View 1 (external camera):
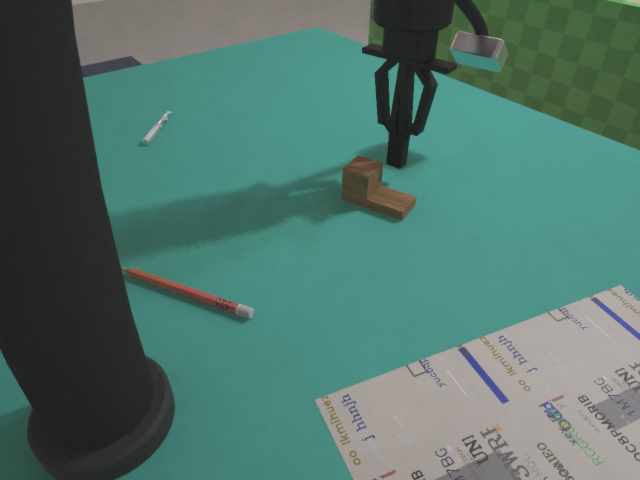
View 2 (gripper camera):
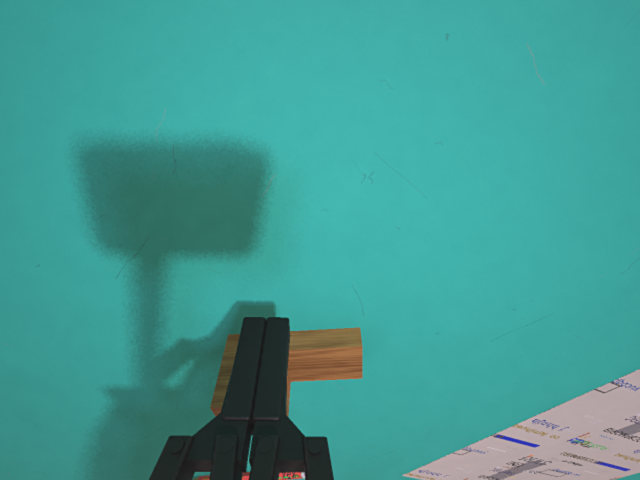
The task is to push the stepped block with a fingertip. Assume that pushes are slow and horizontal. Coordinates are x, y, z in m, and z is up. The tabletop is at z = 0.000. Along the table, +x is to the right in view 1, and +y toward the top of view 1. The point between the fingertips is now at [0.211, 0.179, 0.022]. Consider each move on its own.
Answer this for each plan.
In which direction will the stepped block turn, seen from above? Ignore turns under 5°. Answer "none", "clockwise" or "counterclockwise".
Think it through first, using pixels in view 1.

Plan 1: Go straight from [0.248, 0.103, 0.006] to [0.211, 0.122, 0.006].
Center of mass: [370, 187]
Path: [438, 214] to [401, 203]
The line of the push goes through the center of mass.
That leaves almost no lever to turn it.
Answer: none

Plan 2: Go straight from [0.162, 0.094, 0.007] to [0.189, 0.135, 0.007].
Center of mass: [370, 187]
Path: [357, 217] to [379, 196]
Looking along the push, its line passes 0.011 m right of the center of mass.
Pushing on the right turns it counterclockwise.
Answer: counterclockwise

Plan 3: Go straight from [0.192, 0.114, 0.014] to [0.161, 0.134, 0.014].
Center of mass: [370, 187]
Path: [385, 201] to [354, 191]
Looking along the push, its line passes 0.013 m left of the center of mass.
Pushing on the left turns it clockwise.
Answer: clockwise
